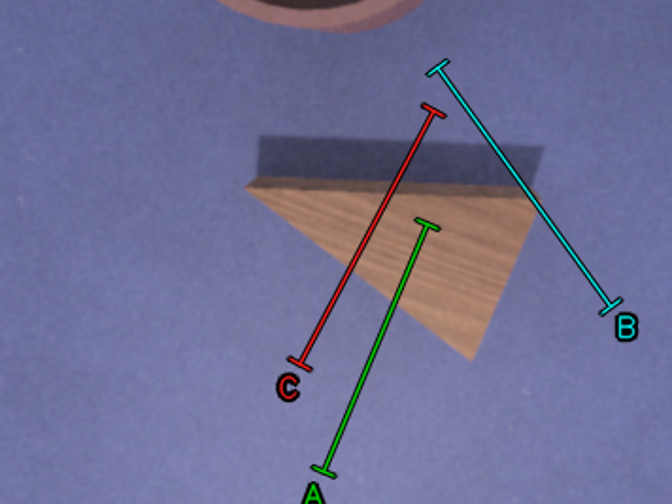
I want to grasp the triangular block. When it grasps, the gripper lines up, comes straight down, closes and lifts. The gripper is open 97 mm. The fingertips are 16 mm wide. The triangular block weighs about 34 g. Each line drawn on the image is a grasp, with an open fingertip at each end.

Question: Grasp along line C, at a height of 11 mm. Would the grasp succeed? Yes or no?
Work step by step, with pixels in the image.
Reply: Open fingertips: (299, 364) and (433, 110)
Way in: clear.
The fingers overlap it by 11 mm from their tips.
Width at the pads: 31 mm
Once gripped, the pads press on it about 20° from head-on.
Weight: about 34 g
Center of mass: (419, 243), 16 mm horizontally from the middle of where it's gripped
The pads can hold that.
Answer: Yes
